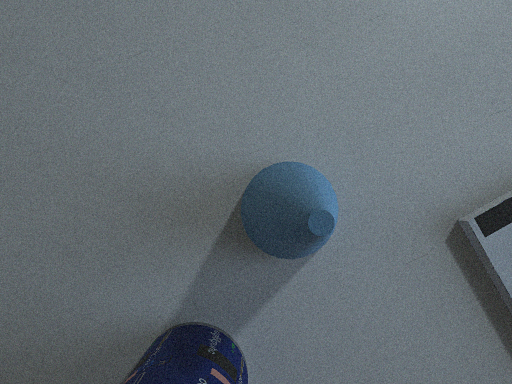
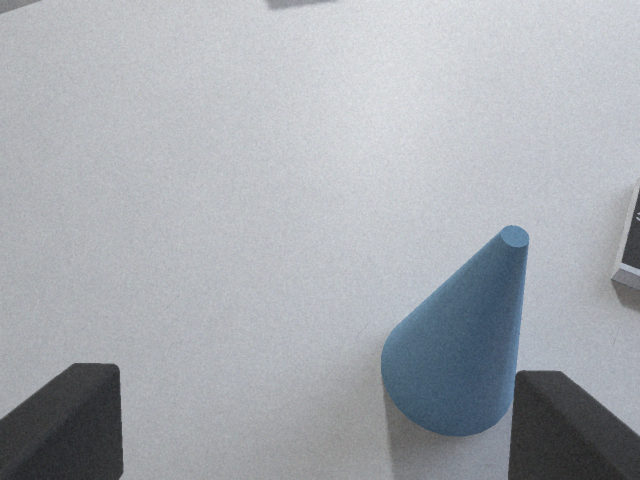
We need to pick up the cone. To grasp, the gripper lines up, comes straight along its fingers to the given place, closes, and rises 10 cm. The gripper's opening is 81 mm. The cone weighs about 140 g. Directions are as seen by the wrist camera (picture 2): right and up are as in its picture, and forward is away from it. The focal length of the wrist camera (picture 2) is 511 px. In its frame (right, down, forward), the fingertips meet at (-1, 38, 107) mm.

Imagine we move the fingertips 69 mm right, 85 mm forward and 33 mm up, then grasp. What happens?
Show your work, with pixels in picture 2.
Open fingertips: (393, 253) and (610, 256)
Their height above the table: 93 mm
Way in: clear.
The fingers overlap it by 19 mm from their tips.
Width at the pads: 21 mm
Once gripped, the pads press on it about 20° from head-on.
Weight: about 140 g
Center of mass: (461, 340)
The pads can hold that.
Answer: It's held firmly, and lifts cleanly.

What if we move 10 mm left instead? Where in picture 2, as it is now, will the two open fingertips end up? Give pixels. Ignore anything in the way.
(74, 420) and (462, 426)

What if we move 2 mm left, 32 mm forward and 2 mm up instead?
(161, 371) and (460, 376)

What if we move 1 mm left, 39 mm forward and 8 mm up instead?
(173, 345) and (458, 350)
